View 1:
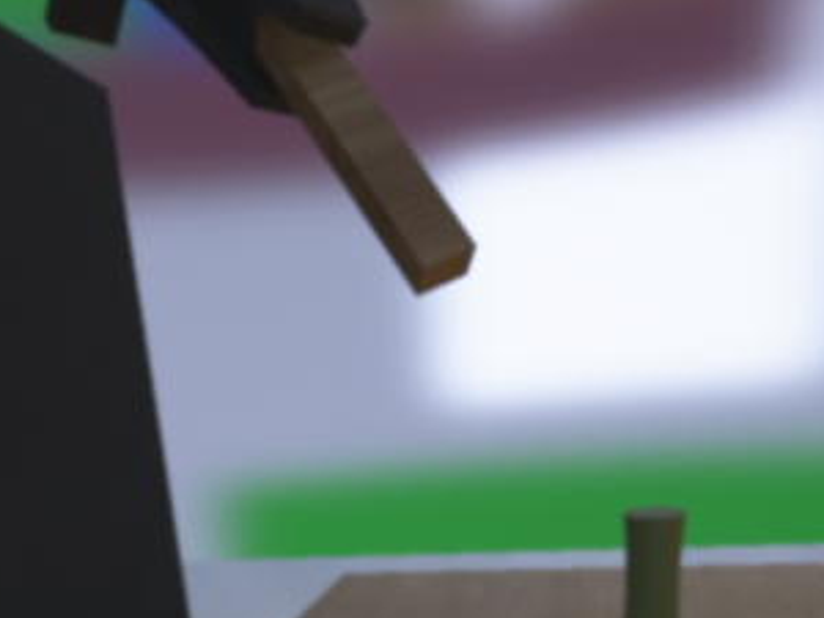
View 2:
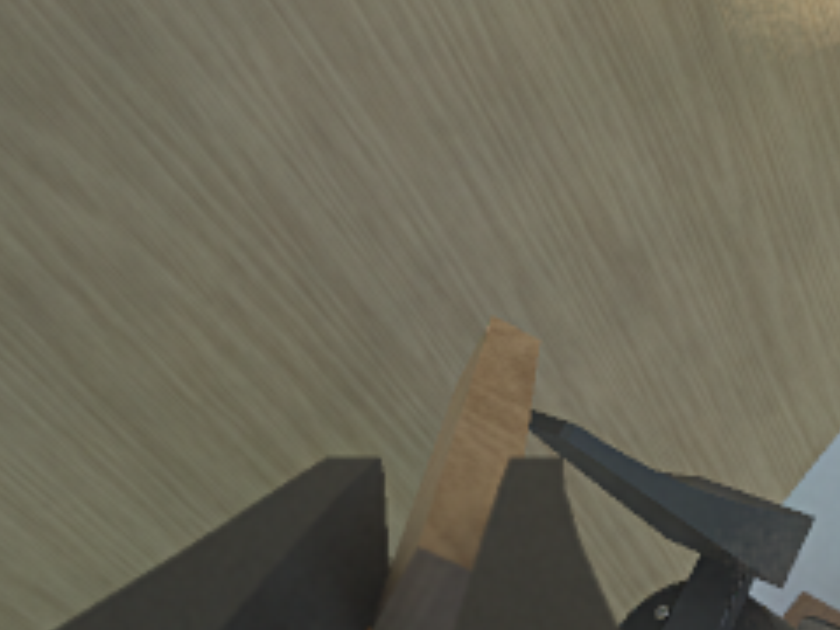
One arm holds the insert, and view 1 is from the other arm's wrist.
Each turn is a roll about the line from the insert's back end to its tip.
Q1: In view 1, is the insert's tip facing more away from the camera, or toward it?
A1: toward
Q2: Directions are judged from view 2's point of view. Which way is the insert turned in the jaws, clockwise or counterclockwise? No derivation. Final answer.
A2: clockwise
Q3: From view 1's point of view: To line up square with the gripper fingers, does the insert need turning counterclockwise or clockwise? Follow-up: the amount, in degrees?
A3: clockwise, 28°
